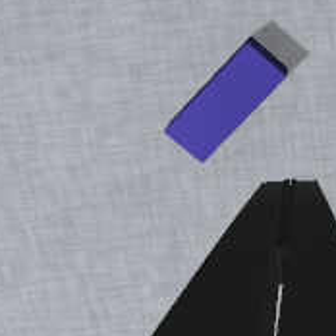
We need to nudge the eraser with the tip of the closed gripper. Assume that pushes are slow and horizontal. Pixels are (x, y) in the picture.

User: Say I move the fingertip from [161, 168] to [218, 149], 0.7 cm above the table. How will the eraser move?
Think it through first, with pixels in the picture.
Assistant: In the picture, it goes mostly right.
The center of mass is at [226, 99].
The push's line passes below the center of mass.
Pushing right, below the center of mass, turns it counterclockwise.
Answer: It slides, and turns counterclockwise by about 20° (seen from above).
